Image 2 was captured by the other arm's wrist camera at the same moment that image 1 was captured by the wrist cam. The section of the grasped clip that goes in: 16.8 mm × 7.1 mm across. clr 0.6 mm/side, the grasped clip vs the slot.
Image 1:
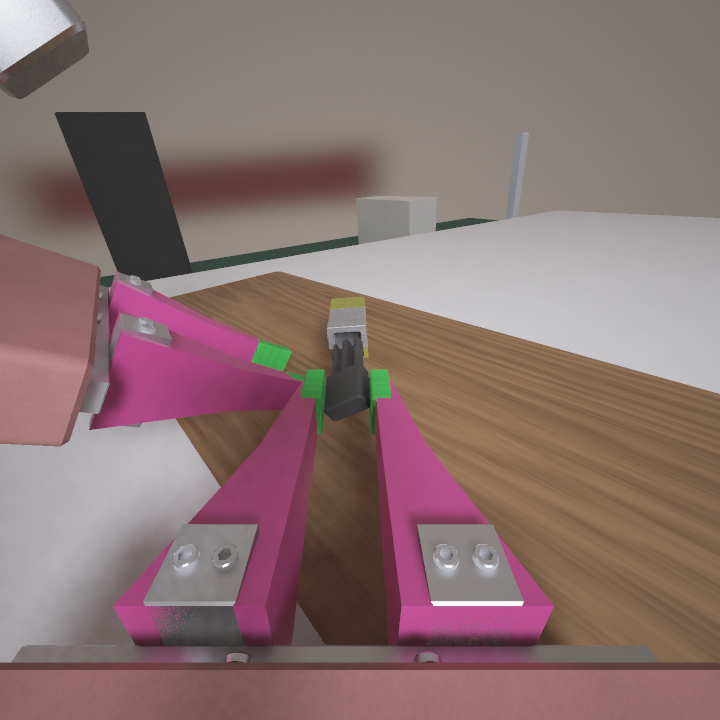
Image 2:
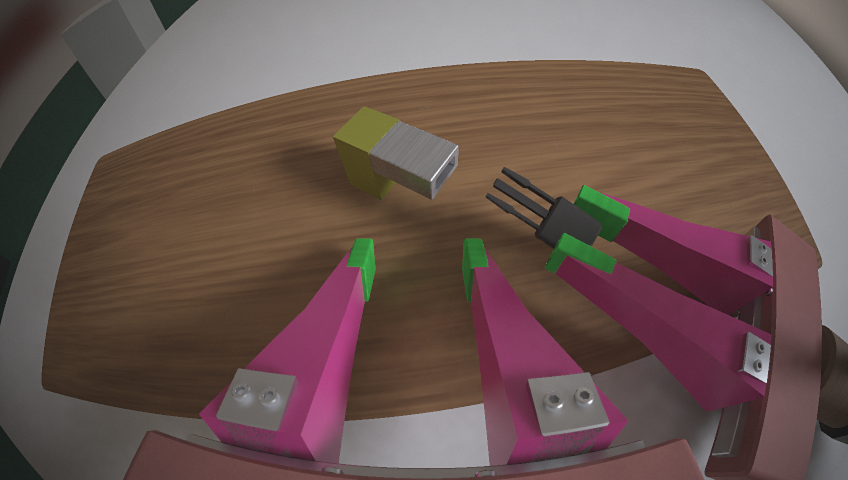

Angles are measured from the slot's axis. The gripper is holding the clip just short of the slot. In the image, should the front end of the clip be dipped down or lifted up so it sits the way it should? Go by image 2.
down
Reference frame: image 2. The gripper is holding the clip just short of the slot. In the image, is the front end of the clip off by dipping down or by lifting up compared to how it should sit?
up
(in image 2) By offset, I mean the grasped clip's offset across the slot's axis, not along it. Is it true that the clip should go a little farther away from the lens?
Yes
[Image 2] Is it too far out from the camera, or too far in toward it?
Too far in toward the camera, 5.1 mm.
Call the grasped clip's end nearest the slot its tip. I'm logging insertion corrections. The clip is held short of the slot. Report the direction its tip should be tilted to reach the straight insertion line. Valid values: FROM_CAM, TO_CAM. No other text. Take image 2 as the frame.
FROM_CAM
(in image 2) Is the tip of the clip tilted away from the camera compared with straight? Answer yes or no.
no
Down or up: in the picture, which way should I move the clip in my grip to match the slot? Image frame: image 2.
down
